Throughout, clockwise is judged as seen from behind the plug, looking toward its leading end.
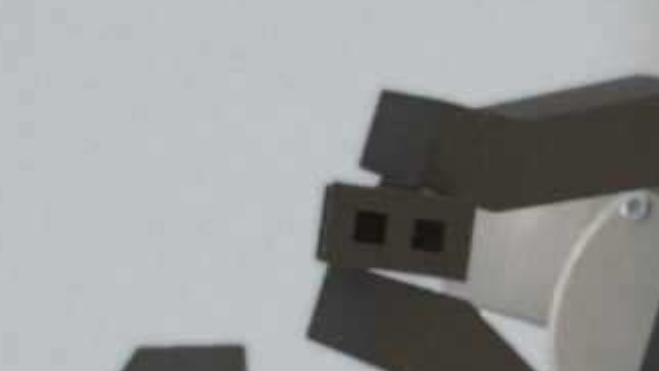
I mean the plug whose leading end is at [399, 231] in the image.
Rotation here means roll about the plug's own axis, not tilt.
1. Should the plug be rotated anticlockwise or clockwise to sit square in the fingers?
anticlockwise
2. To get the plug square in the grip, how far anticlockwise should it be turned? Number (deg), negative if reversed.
9
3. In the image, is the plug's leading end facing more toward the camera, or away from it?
toward
